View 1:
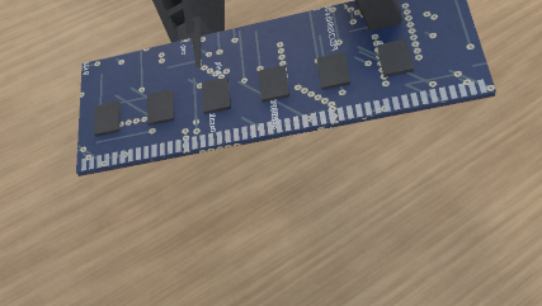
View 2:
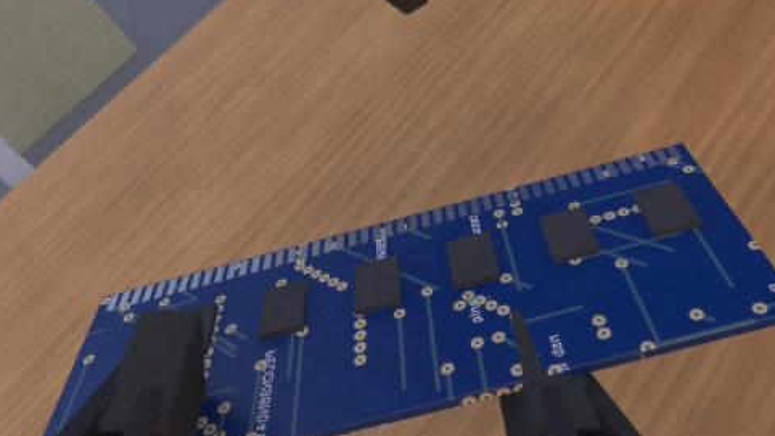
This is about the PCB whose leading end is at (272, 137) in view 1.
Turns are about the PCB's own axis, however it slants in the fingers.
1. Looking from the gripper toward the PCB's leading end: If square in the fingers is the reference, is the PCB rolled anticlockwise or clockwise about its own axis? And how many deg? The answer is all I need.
18.0° anticlockwise
